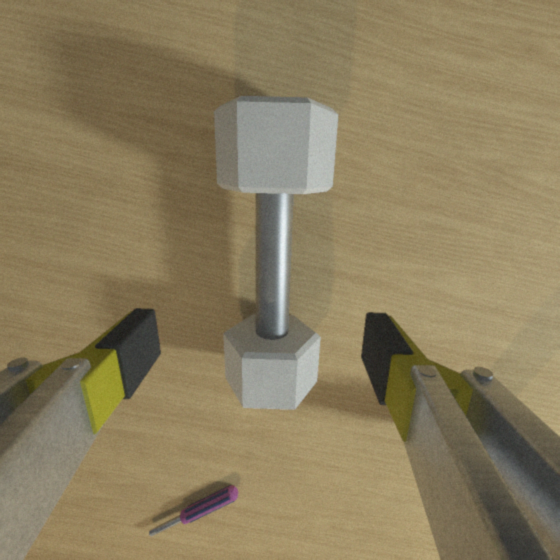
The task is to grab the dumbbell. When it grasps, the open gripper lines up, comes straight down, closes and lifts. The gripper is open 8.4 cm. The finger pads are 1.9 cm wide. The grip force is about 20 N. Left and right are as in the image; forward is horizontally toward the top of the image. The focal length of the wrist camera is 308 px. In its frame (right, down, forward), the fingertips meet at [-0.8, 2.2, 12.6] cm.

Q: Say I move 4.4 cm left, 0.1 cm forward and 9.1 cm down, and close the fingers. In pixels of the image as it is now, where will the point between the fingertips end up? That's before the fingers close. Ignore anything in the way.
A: [206, 265]

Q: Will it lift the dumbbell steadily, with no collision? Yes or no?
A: No

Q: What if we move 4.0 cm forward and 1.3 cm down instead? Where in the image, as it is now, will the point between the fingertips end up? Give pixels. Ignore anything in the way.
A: [260, 230]

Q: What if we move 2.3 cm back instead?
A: [261, 381]

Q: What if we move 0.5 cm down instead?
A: [261, 328]

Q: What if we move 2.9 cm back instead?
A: [261, 390]

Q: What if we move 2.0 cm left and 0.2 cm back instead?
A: [213, 337]

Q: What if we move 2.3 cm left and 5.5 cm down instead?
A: [228, 285]

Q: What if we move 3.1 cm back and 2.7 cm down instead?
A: [265, 359]
